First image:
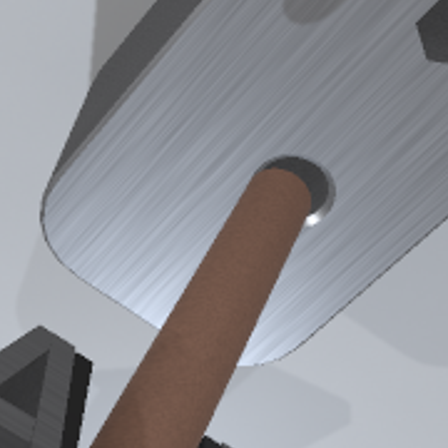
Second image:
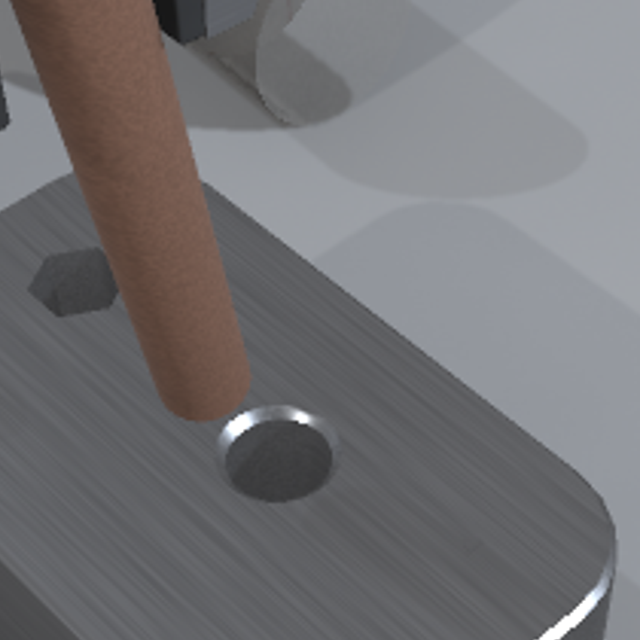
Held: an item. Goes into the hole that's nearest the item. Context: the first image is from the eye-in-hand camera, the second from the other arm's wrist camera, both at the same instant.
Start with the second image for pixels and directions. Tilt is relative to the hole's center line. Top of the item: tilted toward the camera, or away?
Toward
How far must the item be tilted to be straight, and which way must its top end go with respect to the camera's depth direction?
13 degrees, top end away from the camera
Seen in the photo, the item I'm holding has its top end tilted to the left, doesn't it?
Yes
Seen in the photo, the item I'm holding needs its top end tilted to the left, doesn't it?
No
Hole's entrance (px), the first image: [291, 192]
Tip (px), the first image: [278, 198]
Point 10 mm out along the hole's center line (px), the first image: [290, 238]
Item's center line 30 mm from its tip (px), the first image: [185, 372]
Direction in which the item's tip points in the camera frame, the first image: [0.31, -0.49, 0.82]
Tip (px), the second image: [203, 378]
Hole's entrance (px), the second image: [278, 452]
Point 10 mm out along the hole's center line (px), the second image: [269, 365]
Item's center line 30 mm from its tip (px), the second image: [121, 122]
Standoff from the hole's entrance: 9.4 mm
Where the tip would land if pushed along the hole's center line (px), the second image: [215, 460]
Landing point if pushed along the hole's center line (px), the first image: [280, 156]
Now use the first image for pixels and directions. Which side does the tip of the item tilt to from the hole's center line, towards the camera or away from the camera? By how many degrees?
Away, 1°
